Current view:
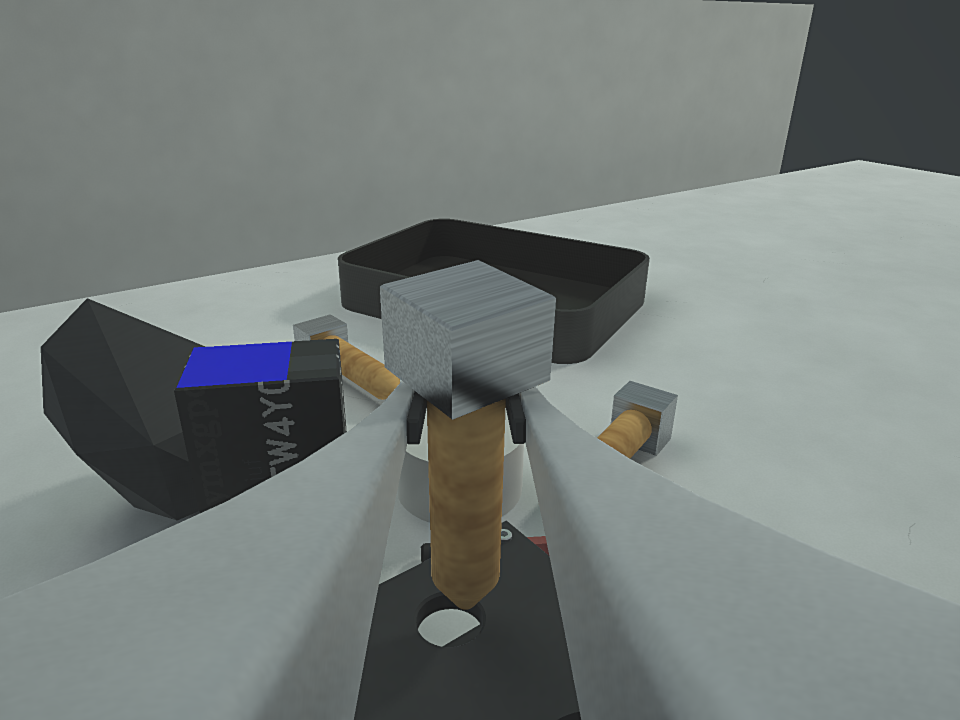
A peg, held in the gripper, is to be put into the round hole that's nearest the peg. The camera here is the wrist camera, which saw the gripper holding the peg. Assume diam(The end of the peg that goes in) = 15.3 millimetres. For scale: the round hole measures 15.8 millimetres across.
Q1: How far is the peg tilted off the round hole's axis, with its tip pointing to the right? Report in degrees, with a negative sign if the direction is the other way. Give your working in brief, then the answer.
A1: Tip at [465, 601]
50 mm back along its center line: [466, 420]
If it were straight, that would be at [466, 415]
The difference has a component of 0.5 px to the left
At about 5.08 px/mm, that's 0.5 / 5.08 = 0.1 mm
Its top leans asin(0.1 / 50) = 0° that way
Final answer: 0

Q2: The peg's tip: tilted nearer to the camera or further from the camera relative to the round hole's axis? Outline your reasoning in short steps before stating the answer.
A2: If it were straight, the peg would be seen about 44° from end-on
It's seen about 42° from end-on
Its top leans 44 - 42 = 2° nearer to the camera, so its tip points further from the camera
Final answer: Further
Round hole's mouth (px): [449, 617]
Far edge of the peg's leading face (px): [465, 593]
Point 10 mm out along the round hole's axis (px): [449, 585]
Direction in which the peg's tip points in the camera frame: [-0.01, 0.88, 0.48]
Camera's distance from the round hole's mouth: 17.3 cm
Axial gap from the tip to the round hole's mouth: 5.5 mm
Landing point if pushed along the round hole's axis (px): [465, 618]
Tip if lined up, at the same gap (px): [449, 600]
